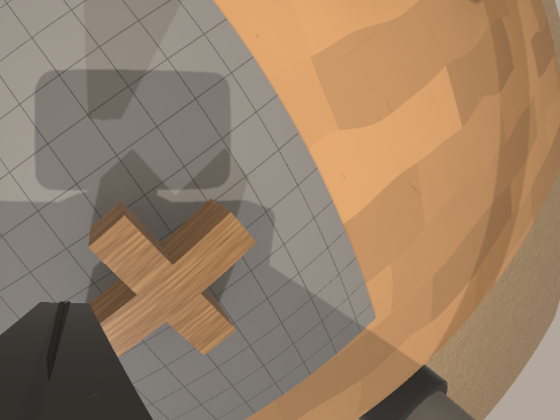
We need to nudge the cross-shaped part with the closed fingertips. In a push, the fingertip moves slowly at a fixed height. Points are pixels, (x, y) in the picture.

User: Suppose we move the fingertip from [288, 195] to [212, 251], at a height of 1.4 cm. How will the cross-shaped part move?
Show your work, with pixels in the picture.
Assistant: In the picture, it goes mostly left.
The center of mass is at [163, 281].
The push's line passes through the center of mass.
Pushing left, through the center of mass, slides it with almost no turn.
Answer: It slides along with almost no turn.
